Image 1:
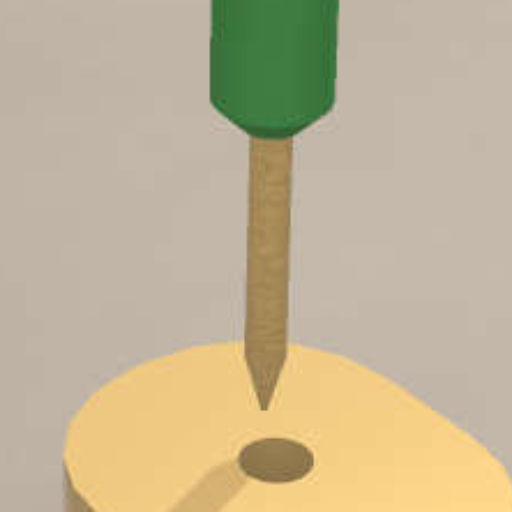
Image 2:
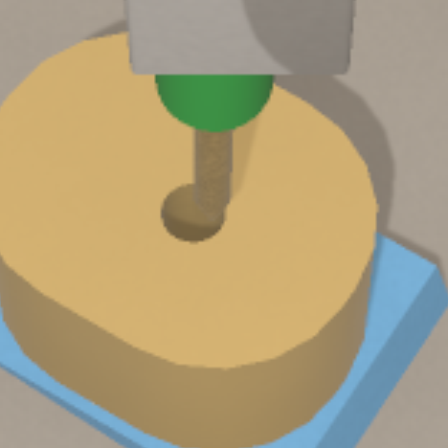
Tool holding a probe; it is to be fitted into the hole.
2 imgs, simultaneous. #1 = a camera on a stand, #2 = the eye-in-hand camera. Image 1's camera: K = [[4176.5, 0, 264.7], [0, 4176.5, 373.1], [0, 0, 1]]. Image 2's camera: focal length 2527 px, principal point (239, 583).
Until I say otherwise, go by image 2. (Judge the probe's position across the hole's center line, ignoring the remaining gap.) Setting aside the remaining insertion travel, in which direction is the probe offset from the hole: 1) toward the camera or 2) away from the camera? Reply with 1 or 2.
1
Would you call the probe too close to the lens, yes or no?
Yes
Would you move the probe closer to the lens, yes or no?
No
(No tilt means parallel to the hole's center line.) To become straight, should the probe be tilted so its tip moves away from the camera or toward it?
It should be tilted so its tip moves toward the camera.
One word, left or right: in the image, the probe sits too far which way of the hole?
right
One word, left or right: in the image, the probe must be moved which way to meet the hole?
left
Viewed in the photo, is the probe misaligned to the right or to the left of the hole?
Right
